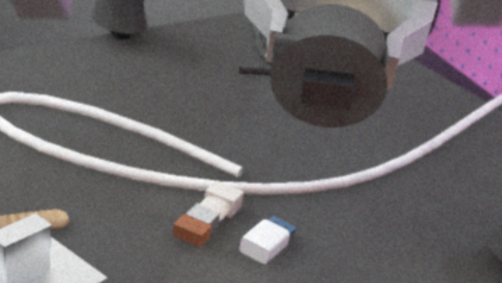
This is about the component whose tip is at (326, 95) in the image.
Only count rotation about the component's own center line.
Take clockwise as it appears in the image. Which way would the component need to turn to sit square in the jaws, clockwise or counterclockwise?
clockwise

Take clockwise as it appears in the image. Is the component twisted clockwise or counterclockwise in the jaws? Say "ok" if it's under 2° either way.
counterclockwise

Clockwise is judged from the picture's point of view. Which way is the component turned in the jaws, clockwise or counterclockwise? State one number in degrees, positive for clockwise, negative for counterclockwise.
-5.6
